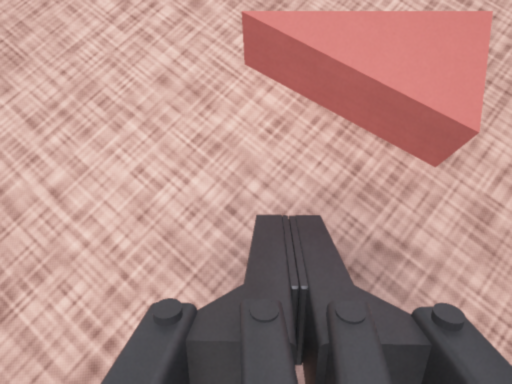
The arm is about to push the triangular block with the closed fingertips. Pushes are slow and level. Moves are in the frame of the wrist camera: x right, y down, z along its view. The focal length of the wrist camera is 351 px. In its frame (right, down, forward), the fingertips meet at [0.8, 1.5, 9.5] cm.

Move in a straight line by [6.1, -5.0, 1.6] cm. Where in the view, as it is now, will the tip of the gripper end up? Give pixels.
[473, 83]

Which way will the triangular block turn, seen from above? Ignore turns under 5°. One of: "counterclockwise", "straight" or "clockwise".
counterclockwise

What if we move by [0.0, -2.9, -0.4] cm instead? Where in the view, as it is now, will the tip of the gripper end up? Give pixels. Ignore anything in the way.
[288, 140]

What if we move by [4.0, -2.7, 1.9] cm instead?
[405, 156]

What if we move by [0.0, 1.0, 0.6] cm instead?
[285, 278]
